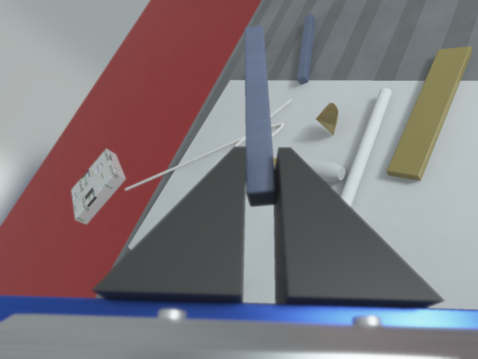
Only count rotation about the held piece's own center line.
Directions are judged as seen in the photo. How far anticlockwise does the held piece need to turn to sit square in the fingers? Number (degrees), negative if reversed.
-10
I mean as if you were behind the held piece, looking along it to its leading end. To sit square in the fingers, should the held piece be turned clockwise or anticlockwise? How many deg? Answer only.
10° clockwise
